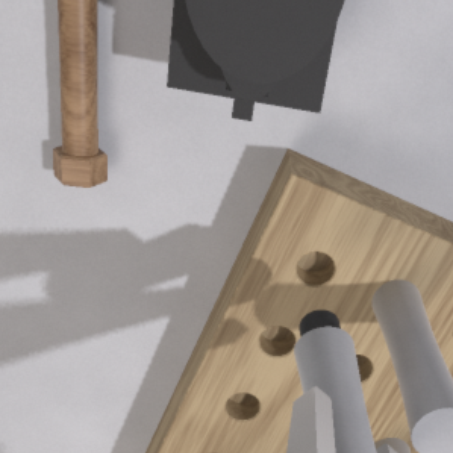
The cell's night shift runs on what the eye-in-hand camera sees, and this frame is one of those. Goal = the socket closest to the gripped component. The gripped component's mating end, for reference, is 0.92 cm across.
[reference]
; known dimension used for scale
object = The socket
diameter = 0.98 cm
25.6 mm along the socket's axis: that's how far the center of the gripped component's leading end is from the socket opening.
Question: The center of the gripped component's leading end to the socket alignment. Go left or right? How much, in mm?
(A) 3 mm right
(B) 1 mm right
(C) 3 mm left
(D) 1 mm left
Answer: B
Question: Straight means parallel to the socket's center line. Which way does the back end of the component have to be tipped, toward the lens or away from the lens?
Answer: Toward the lens
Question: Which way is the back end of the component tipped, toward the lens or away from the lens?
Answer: Away from the lens
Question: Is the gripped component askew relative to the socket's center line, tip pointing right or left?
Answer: left
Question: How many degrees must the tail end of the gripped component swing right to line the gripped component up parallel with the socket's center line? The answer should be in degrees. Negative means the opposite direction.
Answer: -2
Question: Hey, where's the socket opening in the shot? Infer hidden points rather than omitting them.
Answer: (315, 269)
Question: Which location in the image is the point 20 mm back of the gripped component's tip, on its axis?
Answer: (332, 388)
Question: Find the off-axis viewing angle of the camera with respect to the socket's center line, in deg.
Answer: 27
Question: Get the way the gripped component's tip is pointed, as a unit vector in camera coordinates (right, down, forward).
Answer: [-0.15, -0.66, 0.74]
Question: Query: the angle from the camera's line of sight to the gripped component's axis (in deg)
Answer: 43
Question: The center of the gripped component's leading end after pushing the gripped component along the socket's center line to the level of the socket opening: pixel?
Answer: (310, 272)
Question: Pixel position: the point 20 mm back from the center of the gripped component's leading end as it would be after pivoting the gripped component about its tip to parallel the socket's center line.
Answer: (327, 375)
